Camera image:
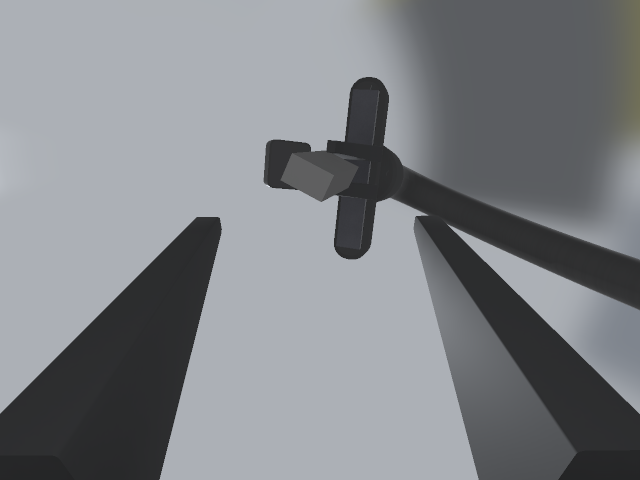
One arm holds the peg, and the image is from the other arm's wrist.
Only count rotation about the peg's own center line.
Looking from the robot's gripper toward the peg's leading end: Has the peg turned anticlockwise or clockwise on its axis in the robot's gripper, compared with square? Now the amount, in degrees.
21.3° anticlockwise
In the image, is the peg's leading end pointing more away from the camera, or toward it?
Toward
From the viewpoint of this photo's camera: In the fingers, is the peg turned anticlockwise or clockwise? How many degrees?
21.3° clockwise
